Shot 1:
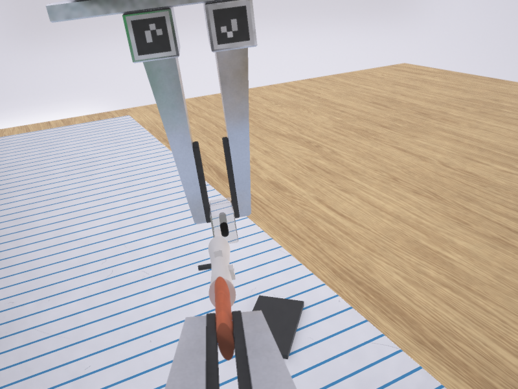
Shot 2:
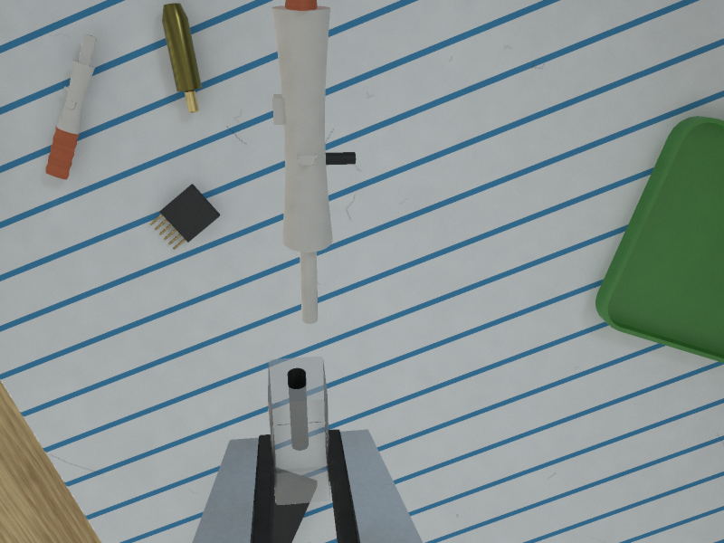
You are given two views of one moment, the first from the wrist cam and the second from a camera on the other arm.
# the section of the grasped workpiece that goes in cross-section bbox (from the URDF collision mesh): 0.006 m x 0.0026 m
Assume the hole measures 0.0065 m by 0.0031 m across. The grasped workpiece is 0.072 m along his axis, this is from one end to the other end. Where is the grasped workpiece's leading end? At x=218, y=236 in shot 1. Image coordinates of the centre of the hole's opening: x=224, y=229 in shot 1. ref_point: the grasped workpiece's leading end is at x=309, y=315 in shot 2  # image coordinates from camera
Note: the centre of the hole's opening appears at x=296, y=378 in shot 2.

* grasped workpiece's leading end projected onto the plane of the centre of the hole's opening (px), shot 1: x=217, y=223
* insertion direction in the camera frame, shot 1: [-0.11, -0.28, 0.95]
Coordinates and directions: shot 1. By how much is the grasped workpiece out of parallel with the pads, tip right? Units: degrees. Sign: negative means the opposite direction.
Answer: 0.0
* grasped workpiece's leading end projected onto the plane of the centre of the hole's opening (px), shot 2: x=312, y=387
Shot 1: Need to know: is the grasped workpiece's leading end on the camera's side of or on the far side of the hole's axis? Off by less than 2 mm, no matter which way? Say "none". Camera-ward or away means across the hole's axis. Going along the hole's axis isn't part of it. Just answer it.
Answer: camera's side
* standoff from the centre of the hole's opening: 14.6 mm
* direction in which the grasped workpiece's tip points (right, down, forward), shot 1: [-0.10, -0.28, 0.96]
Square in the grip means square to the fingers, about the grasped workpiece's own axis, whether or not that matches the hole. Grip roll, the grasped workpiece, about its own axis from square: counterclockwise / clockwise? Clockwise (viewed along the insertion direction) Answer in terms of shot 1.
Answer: counterclockwise
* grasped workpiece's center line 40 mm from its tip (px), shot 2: x=302, y=67
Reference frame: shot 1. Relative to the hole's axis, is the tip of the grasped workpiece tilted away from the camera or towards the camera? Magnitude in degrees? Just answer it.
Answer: 0.0°
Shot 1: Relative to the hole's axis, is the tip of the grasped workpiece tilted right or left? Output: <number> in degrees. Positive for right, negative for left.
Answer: 0.5
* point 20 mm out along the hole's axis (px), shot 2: x=291, y=278
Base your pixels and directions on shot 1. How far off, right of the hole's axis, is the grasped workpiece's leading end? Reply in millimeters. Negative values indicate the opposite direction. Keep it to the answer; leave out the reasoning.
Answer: -2.8
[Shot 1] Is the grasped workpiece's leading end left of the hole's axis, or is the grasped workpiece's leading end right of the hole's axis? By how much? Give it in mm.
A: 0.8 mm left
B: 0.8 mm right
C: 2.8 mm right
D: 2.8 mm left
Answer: D
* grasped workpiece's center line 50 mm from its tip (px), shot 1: x=222, y=297
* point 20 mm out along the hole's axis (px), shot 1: x=226, y=247
